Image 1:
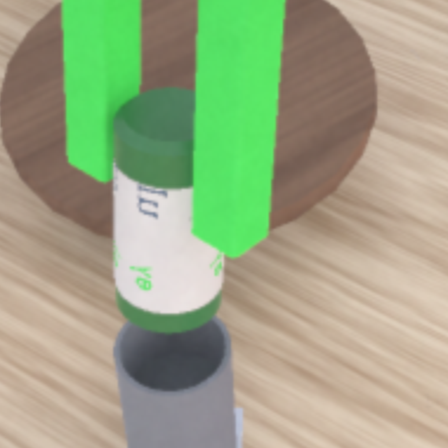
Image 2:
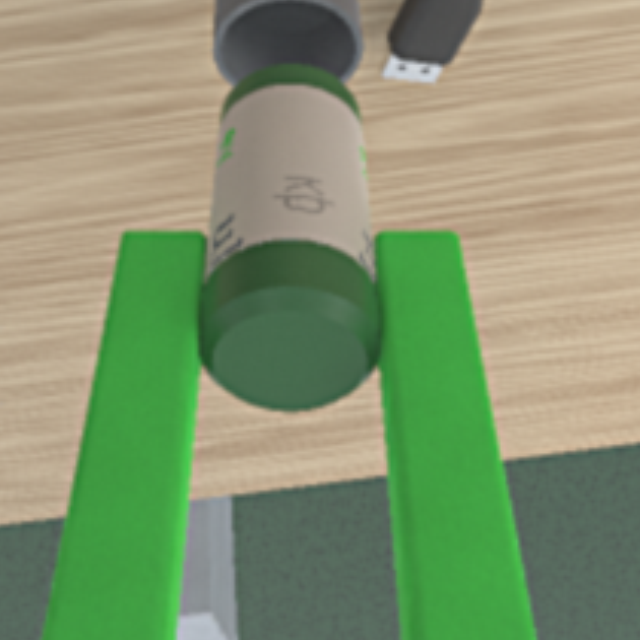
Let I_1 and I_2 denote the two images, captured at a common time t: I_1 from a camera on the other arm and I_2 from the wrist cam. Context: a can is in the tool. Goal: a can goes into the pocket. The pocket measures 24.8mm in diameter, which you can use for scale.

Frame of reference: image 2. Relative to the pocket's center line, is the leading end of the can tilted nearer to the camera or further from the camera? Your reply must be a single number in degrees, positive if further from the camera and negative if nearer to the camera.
9
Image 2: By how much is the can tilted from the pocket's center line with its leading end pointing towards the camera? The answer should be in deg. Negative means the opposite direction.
-9
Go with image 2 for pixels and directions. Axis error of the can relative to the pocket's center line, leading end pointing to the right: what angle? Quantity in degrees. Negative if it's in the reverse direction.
1
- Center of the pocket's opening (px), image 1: (172, 347)
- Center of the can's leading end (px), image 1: (168, 302)
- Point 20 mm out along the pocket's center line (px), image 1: (166, 290)
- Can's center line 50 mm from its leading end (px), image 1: (171, 117)
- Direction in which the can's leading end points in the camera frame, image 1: [-0.04, 0.82, 0.57]
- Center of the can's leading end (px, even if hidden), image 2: (290, 113)
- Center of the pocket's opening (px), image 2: (288, 50)
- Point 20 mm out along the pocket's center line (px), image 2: (291, 133)
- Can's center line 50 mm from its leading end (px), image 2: (289, 358)
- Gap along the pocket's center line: 15.7 mm
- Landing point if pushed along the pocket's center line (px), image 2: (288, 50)
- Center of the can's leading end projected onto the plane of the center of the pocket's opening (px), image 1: (173, 346)
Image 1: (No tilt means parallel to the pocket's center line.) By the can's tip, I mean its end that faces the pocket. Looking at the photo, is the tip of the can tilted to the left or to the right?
To the left.
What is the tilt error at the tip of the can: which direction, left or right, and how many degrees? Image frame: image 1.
Left, 5°
